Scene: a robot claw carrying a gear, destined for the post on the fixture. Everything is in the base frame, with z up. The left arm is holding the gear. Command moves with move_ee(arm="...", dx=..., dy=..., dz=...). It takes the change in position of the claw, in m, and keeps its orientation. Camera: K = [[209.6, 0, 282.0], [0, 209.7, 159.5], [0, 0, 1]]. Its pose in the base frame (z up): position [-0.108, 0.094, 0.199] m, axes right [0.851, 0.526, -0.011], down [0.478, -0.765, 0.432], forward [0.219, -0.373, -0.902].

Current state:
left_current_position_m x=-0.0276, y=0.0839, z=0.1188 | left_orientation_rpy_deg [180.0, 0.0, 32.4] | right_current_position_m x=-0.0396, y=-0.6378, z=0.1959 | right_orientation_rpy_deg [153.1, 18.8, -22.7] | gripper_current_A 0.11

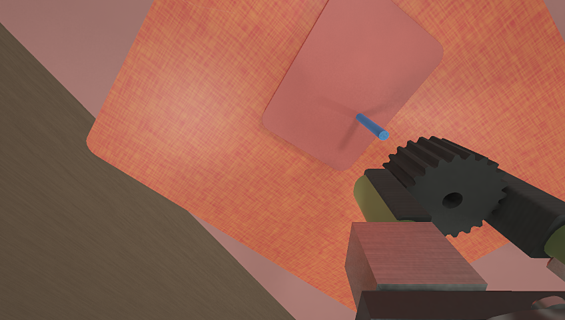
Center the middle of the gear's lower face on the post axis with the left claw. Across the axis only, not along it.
move_ee(arm="left", dx=-0.0003, dy=0.0038, dz=0.0000)
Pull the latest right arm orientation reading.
[153.1, 18.8, -22.7]
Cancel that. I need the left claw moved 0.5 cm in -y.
move_ee(arm="left", dx=0.0000, dy=-0.0050, dz=0.0000)
